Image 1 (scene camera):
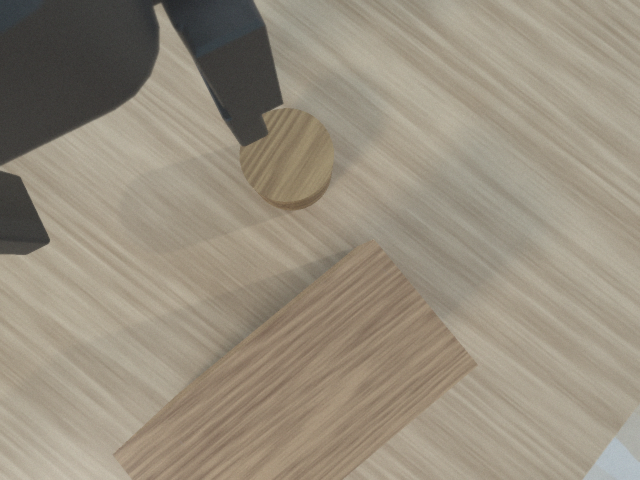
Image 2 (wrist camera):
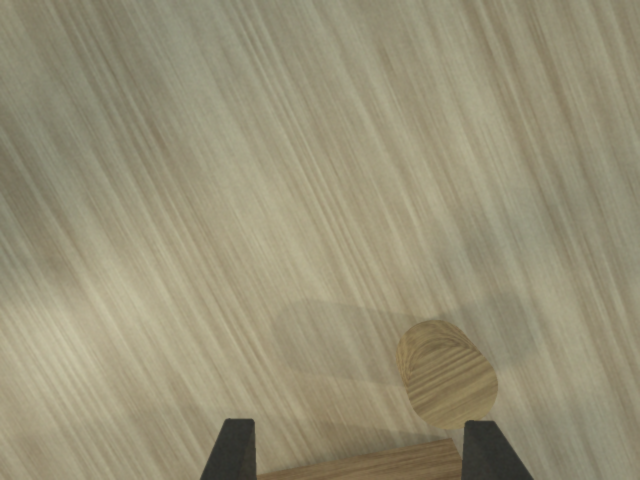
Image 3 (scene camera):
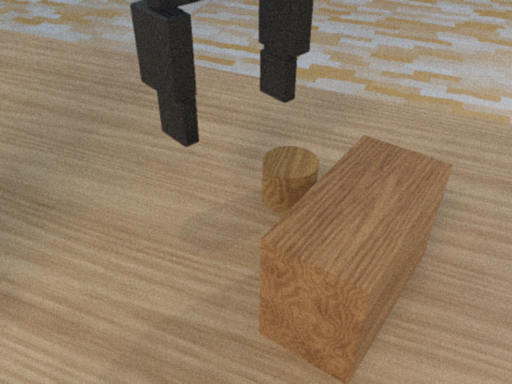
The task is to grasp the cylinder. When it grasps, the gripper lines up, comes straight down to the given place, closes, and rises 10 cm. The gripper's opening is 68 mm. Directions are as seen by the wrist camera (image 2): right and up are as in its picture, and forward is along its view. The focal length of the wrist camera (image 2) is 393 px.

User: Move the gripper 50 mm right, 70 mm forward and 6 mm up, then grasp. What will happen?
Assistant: It's held firmly, and lifts cleanly.

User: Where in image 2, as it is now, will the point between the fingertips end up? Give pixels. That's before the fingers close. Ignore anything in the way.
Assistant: (443, 366)

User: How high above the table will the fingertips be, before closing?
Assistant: 17 mm

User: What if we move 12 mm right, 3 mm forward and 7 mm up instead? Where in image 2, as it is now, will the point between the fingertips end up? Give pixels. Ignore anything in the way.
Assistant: (393, 426)
